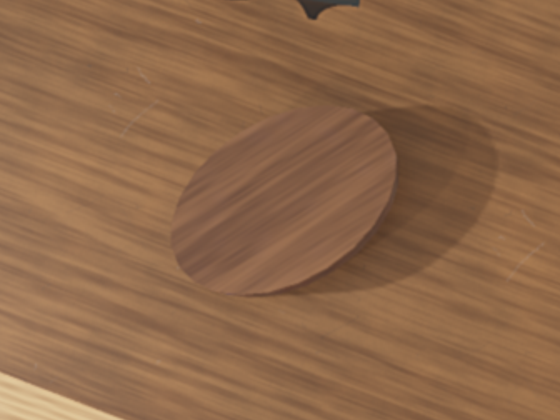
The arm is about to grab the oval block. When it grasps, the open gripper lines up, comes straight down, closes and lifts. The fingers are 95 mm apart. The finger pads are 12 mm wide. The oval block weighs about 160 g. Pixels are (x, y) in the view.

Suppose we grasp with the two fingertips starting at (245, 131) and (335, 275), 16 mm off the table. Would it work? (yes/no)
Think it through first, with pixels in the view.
Way in: clear.
The fingers overlap it by 13 mm from their tips.
Width at the pads: 87 mm
Once gripped, the pads press on it head-on.
Weight: about 160 g
Center of mass: (287, 202), 1 mm horizontally from the middle of where it's gripped
The pads can hold that.
Answer: yes
